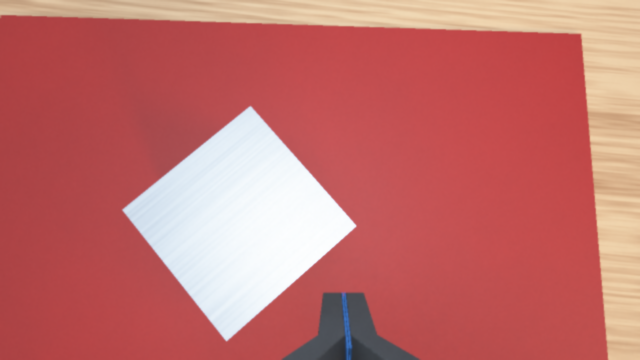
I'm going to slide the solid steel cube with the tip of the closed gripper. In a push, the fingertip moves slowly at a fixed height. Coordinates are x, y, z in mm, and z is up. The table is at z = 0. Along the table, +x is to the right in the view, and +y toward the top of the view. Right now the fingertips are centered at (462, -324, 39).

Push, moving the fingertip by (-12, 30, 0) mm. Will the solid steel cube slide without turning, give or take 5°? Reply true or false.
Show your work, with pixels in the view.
The push goes from (343, 310) to (313, 234).
In the view, it goes mostly up.
The center of mass is at (252, 223). Projected to the push's height, it's at (248, 221).
The push's line passes right of the center of mass.
Pushing up, right of the center of mass, turns it counterclockwise.
Answer: false
